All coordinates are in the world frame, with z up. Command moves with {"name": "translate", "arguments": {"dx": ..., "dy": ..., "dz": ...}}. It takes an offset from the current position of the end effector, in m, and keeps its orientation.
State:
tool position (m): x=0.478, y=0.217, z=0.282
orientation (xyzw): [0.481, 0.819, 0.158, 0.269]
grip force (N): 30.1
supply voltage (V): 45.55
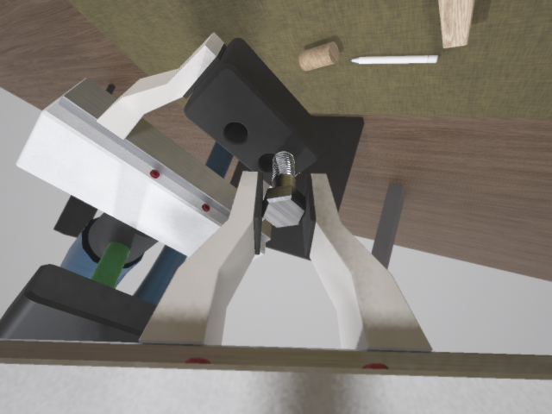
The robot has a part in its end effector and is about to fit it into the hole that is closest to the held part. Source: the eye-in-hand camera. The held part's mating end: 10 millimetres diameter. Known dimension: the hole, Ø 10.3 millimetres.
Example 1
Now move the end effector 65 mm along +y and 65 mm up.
{"name": "translate", "arguments": {"dx": 0.000, "dy": 0.065, "dz": 0.065}}
